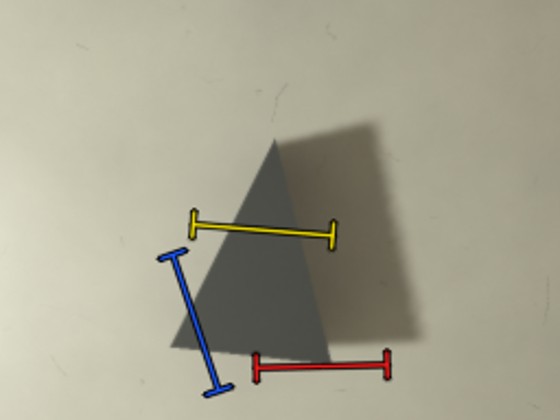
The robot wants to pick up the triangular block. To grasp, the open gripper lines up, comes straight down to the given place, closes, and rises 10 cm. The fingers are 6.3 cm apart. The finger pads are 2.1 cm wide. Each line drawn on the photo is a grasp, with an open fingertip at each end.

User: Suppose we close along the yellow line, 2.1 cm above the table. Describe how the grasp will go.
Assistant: It's held firmly, and lifts cleanly.
